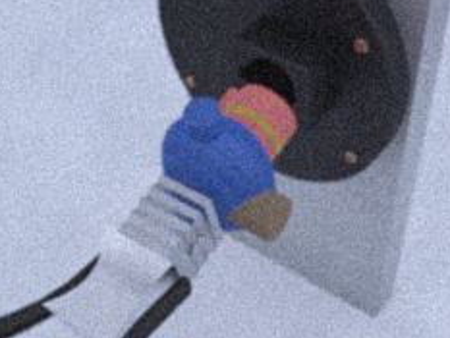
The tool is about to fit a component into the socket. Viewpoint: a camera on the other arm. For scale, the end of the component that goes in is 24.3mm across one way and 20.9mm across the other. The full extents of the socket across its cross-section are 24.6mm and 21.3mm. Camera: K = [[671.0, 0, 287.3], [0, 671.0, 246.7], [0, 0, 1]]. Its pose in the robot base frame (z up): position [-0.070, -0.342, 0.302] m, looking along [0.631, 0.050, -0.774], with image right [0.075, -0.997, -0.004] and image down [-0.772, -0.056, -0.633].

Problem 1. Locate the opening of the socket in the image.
(270, 85)
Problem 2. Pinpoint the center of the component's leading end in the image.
(268, 109)
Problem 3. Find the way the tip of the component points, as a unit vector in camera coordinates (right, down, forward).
[0.53, -0.78, 0.35]
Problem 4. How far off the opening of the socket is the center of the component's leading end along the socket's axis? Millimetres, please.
19 mm
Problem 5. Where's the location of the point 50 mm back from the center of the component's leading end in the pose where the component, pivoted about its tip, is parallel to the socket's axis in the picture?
(159, 205)
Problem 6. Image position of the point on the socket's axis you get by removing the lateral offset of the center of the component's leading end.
(235, 115)
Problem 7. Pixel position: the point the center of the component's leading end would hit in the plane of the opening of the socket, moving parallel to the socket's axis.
(303, 78)
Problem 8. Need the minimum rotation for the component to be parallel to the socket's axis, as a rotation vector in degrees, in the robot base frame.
[7, 11, -3]
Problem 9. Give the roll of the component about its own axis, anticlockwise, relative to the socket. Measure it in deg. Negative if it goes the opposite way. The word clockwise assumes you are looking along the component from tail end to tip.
-3.6
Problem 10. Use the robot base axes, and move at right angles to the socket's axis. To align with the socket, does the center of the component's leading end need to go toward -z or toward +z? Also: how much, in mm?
-z, 9 mm
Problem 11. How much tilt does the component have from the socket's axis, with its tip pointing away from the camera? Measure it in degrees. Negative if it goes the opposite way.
-8.4
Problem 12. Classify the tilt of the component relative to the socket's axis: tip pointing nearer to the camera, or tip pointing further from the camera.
Nearer
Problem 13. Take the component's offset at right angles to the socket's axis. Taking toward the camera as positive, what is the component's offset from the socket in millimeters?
15 mm
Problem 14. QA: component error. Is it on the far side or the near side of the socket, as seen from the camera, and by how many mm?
Near side, 15 mm
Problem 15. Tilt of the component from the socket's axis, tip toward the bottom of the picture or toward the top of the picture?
Up
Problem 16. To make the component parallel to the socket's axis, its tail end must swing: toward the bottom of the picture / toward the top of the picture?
Up
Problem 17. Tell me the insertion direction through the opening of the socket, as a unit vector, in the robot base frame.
[0.86, -0.52, 0.00]
